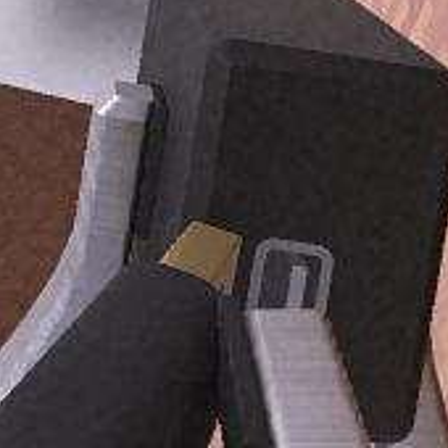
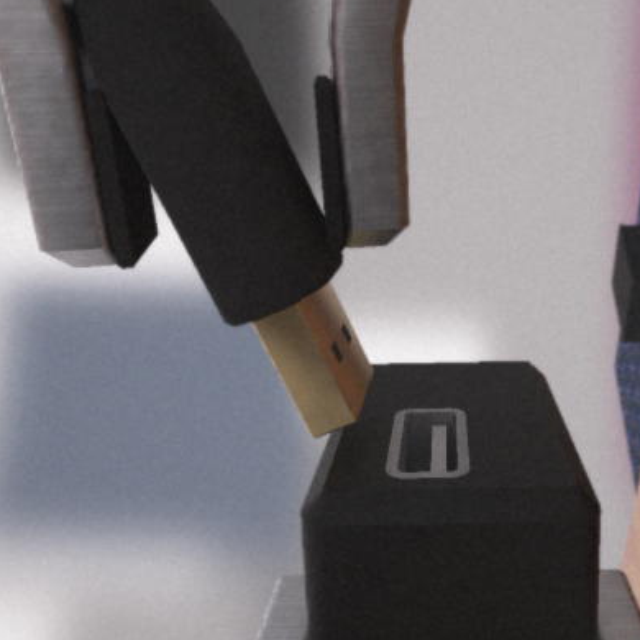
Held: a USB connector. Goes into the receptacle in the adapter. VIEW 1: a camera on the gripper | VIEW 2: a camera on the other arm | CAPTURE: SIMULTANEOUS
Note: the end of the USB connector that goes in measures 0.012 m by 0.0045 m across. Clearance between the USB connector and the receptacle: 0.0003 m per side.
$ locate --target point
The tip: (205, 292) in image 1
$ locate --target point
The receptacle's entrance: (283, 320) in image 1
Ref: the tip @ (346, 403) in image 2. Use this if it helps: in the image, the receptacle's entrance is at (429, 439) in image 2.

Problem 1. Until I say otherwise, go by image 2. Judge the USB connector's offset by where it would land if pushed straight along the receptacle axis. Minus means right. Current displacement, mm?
8 mm

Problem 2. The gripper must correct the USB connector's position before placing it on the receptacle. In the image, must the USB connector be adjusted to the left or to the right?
To the right

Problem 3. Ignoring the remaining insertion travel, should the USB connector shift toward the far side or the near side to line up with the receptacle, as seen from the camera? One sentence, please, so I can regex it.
It should shift toward the near side.

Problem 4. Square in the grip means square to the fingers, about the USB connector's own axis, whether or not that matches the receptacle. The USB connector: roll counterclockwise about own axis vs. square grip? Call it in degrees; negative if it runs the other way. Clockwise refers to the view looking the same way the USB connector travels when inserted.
-12

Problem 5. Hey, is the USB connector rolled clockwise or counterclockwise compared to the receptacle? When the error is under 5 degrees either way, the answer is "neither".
neither

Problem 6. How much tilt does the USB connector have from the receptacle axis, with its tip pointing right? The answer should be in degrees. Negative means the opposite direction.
23

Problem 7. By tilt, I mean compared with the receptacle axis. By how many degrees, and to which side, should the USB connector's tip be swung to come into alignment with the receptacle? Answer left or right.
23 degrees, left
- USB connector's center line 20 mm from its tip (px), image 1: (128, 406)
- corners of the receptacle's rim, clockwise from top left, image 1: (266, 247), (323, 256), (300, 393), (244, 384)
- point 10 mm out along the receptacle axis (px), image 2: (426, 336)
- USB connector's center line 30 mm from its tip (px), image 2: (198, 109)
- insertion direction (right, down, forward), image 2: [0.02, 0.98, 0.19]
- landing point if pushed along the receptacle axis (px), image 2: (347, 429)
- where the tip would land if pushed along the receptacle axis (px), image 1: (201, 279)

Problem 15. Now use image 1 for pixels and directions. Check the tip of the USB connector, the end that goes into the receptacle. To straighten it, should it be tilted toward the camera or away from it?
Toward the camera

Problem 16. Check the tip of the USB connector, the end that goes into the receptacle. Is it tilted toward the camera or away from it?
Away from it
